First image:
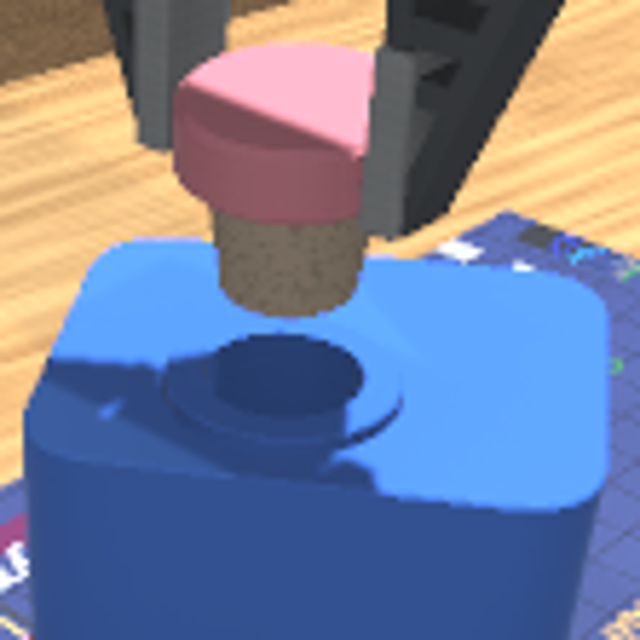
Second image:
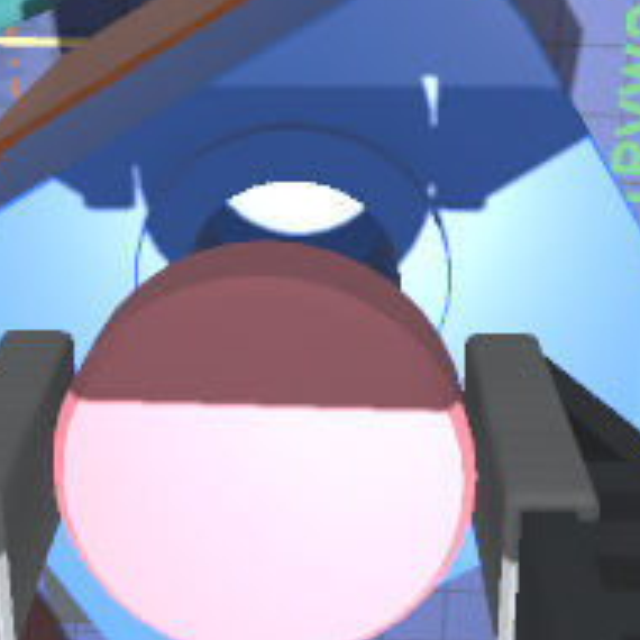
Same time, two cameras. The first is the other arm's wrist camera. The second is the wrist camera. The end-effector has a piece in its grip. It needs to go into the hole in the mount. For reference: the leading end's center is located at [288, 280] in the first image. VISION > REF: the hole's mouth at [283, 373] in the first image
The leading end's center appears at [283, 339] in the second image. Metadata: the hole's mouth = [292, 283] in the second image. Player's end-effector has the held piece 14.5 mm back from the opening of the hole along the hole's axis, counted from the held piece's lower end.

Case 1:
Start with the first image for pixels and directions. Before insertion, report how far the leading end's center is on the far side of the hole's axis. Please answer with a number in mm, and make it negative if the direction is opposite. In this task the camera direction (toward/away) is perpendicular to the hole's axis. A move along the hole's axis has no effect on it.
-0.9
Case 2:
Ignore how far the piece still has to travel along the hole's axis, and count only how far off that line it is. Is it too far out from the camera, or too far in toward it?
Too far in toward the camera, 0.9 mm.
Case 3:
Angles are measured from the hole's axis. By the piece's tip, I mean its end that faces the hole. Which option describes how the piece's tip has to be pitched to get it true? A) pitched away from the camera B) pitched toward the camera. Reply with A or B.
B
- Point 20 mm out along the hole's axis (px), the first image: [292, 239]
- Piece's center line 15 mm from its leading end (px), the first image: [293, 176]
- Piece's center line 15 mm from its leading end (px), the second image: [272, 413]
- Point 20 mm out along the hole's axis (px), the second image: [286, 375]
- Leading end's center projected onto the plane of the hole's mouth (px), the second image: [288, 275]
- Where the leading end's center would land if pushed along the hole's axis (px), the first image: [281, 377]
